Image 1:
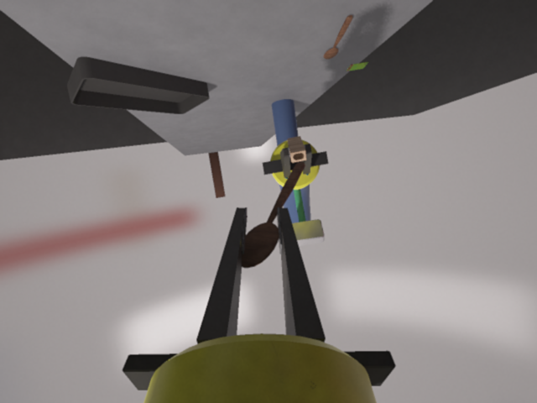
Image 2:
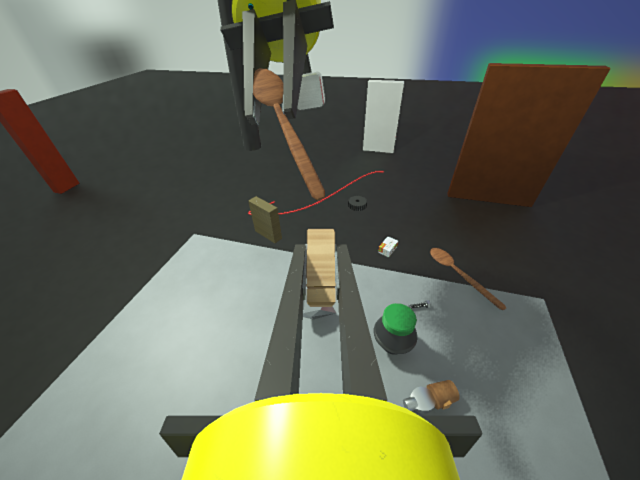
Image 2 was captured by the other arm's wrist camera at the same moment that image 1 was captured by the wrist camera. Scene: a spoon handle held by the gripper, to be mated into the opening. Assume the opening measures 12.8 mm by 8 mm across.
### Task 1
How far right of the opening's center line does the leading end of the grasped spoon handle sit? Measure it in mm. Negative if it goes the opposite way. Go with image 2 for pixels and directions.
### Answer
0
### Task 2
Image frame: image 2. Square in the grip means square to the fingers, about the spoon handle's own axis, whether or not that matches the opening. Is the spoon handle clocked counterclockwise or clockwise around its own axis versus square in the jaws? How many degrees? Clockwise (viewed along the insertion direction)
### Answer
Can't tell exactly from this view: probably between 6° clockwise and 23° counterclockwise. I'd look again from closer, or from another side.
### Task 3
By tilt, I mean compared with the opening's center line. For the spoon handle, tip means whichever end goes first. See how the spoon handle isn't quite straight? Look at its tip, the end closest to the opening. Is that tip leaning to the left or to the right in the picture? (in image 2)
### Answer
Right
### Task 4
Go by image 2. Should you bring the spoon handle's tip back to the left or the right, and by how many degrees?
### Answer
The left, 23°
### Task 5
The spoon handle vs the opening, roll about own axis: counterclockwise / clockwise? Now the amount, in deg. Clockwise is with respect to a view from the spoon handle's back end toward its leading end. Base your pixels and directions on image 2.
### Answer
Hard to tell from this view: somewhere between 18° clockwise and 10° counterclockwise. A closer look or another angle would help.
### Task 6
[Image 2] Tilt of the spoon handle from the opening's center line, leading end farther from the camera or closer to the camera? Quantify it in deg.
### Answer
Farther, 1°
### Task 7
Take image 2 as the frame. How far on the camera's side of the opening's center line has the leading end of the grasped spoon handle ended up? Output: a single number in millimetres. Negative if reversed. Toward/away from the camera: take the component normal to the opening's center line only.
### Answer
-5
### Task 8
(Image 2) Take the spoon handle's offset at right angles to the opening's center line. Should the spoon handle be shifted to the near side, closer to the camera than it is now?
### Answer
Yes
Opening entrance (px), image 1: [298, 156]
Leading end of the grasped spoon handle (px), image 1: [301, 163]
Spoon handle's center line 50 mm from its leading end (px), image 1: [286, 191]
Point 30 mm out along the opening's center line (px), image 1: [302, 169]
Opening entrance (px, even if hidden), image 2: [320, 232]
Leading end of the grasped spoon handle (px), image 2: [320, 198]
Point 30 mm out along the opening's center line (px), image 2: [320, 192]
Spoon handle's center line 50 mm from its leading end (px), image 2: [294, 144]
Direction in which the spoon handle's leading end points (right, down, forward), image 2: [0.39, 0.87, -0.30]
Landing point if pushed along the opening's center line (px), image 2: [320, 235]
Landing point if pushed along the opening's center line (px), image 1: [298, 152]
